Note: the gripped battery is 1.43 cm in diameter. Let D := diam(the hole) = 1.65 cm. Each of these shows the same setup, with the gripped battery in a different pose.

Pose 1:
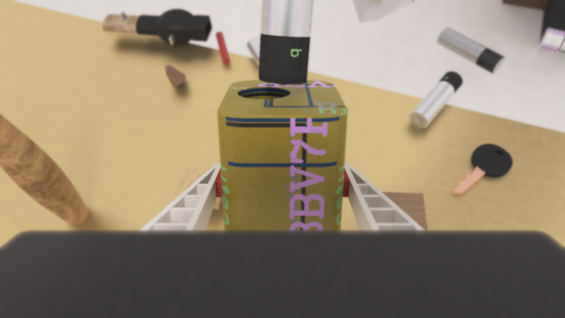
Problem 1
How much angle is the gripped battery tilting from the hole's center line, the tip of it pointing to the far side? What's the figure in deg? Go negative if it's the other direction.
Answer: -3
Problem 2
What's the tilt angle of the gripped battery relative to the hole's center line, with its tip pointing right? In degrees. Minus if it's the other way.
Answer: -4
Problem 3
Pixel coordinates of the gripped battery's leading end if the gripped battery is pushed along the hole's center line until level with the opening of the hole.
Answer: (282, 96)

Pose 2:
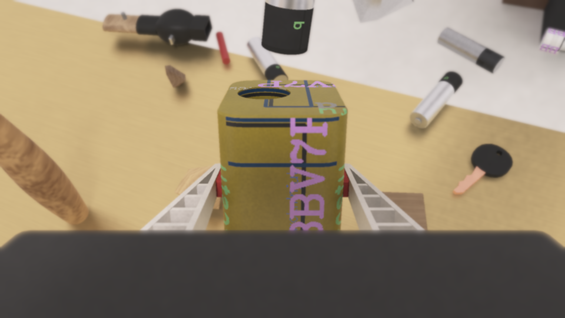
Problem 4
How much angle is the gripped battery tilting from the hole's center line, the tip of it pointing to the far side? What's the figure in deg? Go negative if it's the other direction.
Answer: +10
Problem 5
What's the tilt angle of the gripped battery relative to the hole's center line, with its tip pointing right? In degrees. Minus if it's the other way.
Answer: -6
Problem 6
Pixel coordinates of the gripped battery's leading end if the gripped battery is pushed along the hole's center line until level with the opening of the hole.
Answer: (284, 90)
